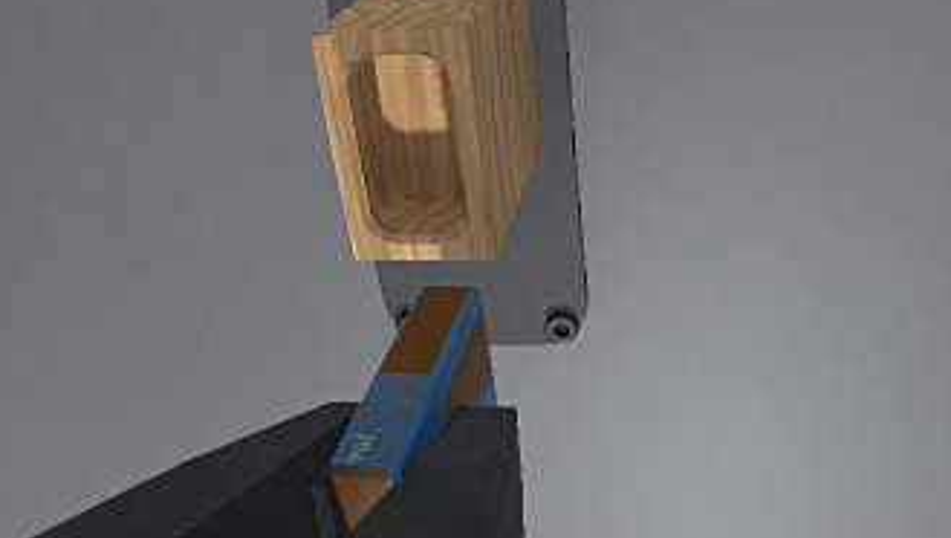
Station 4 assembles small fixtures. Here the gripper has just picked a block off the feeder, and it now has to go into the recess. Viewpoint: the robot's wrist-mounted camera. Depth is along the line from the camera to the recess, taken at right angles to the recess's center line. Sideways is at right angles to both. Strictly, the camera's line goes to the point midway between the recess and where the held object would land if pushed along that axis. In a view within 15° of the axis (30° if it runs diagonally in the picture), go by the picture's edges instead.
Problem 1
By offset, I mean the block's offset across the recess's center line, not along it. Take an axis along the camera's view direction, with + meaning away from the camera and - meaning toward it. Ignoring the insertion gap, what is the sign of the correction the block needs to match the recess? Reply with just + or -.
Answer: -
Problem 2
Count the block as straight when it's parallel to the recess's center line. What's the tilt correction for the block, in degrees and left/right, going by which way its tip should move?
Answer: 2° left
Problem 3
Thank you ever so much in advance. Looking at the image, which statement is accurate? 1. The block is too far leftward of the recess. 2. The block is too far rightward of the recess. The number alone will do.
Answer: 2
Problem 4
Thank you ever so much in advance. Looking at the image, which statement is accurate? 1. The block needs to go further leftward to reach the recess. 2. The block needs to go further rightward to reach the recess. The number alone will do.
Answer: 1
